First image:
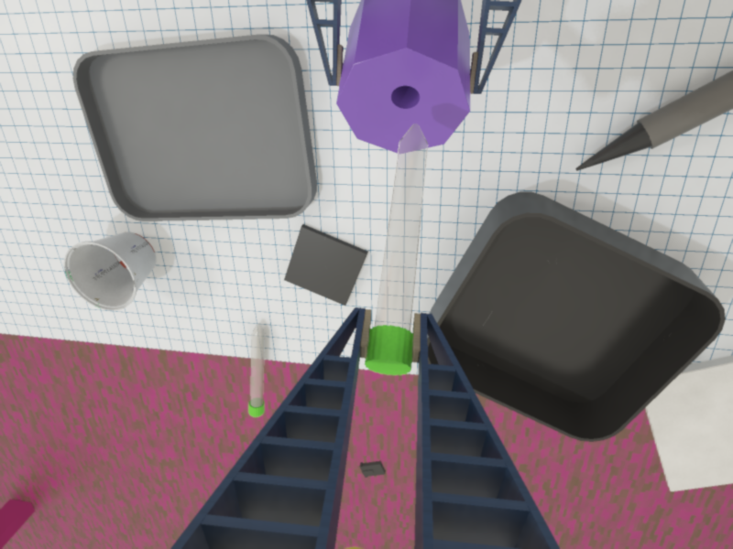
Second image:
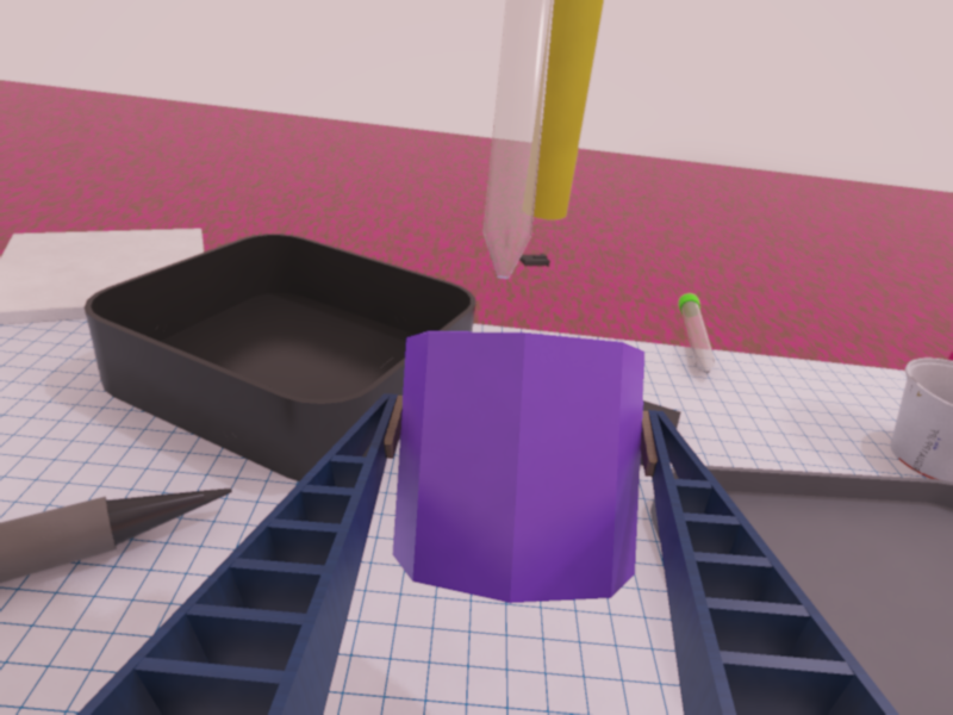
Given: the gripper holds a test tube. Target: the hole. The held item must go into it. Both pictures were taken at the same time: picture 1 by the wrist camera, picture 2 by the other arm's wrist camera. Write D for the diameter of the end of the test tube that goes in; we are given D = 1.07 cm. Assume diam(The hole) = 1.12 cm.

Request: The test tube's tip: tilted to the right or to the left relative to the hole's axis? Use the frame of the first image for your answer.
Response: right
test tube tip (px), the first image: x=415, y=126
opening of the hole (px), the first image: x=405, y=97
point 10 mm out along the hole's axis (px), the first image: x=403, y=116
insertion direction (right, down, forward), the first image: [0.10, -0.87, 0.48]
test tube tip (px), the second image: x=503, y=277
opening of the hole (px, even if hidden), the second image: x=520, y=342
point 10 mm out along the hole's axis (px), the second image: x=523, y=296
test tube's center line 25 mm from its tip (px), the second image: x=513, y=165
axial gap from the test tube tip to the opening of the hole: 1.4 cm
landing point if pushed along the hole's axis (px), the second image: x=499, y=341
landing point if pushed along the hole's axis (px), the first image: x=417, y=99
